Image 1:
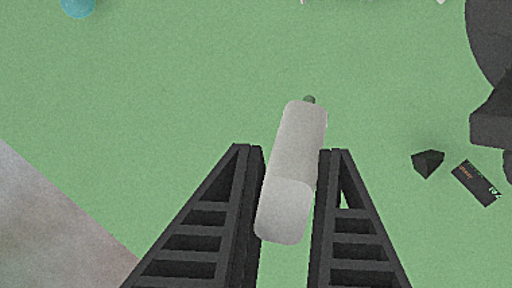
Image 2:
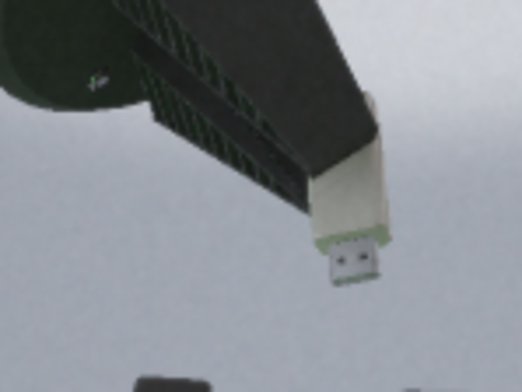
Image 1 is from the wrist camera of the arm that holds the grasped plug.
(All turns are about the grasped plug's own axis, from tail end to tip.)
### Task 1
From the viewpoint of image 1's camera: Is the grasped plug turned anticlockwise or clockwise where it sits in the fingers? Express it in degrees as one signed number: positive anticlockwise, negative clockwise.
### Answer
-12
